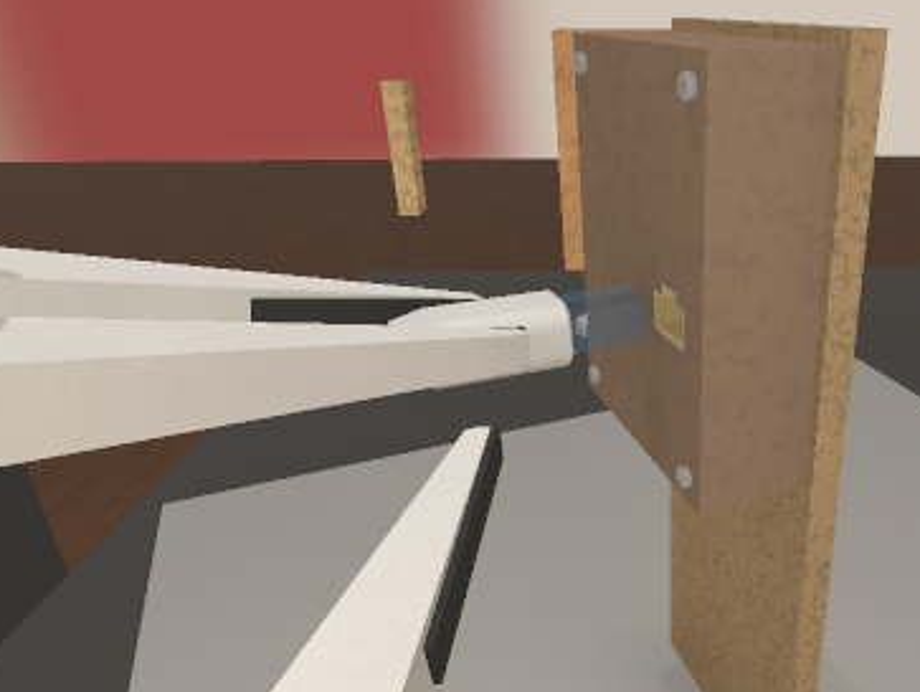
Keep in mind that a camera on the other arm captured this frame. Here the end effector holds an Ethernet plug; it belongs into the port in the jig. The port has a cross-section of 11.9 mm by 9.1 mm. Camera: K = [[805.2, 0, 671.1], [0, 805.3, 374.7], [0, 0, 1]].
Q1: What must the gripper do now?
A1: Move the Ethernet plug 2 mm toward the bottom of the picture and 9 mm nearer to the camera. Then slide it straight in.

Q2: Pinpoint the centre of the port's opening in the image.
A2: (668, 319)

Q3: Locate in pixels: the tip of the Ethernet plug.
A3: (635, 314)

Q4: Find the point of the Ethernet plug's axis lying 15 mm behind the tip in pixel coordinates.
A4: (560, 326)

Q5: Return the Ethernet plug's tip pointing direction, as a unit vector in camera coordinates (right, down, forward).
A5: [0.91, -0.18, 0.38]

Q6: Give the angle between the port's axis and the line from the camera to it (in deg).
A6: 67

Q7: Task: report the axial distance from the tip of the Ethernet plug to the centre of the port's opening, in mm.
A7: 3

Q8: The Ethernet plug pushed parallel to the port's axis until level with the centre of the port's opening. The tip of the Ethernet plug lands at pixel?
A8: (648, 312)

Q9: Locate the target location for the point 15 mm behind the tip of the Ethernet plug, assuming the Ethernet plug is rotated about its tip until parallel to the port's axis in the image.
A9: (560, 326)
